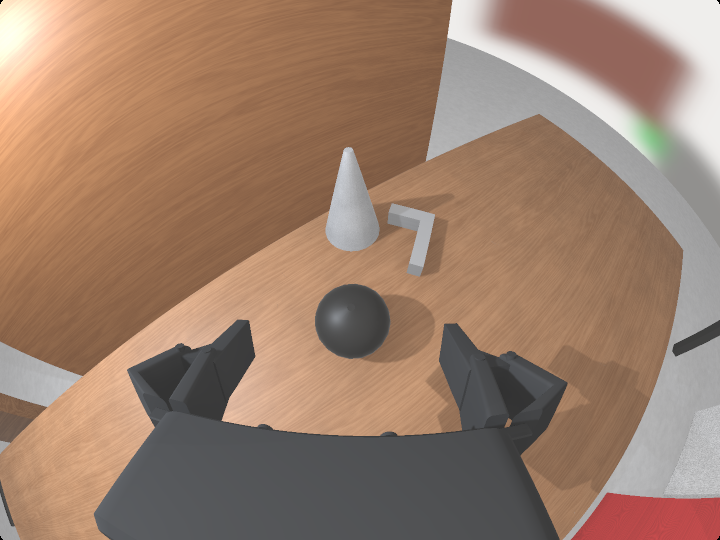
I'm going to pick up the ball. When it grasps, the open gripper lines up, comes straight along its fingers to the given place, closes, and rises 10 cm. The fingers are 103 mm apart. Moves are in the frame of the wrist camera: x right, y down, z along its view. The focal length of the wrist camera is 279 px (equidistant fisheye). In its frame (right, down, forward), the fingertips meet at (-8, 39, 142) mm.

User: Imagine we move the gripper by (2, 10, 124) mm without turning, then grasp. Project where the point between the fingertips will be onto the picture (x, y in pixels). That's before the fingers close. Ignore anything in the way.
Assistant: (353, 320)

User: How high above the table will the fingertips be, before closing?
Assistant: 22 mm

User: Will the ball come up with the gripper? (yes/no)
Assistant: yes

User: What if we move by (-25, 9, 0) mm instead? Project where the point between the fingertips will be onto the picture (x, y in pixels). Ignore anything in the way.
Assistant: (298, 358)

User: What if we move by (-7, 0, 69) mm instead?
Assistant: (340, 320)
